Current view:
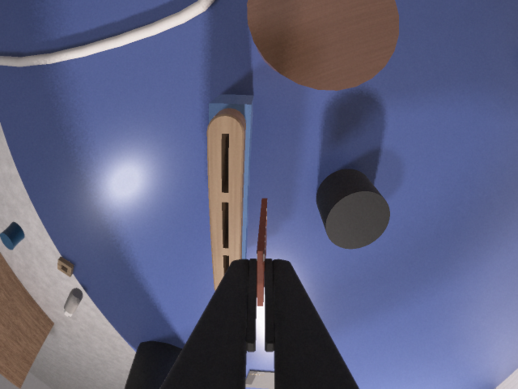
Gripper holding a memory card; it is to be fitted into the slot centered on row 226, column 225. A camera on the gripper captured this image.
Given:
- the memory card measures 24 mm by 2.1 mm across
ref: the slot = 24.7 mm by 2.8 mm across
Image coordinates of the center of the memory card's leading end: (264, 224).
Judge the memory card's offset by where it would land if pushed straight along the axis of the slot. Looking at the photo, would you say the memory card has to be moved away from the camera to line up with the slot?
Yes
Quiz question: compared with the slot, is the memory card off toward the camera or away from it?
Toward it
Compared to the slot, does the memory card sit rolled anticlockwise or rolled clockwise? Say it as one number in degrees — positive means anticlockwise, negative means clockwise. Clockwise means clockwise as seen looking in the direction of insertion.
+3
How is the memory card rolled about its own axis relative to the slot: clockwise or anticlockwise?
Anticlockwise
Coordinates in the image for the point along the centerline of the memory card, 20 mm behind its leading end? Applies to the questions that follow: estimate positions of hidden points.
(262, 256)
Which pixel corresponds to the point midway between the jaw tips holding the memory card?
(260, 264)
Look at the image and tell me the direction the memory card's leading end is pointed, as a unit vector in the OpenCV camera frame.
[0.05, -0.44, 0.90]
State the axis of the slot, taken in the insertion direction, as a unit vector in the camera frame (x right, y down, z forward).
[0.01, -0.47, 0.88]
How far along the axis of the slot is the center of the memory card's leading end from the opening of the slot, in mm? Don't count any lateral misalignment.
8 mm
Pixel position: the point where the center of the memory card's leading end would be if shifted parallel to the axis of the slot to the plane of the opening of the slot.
(264, 214)
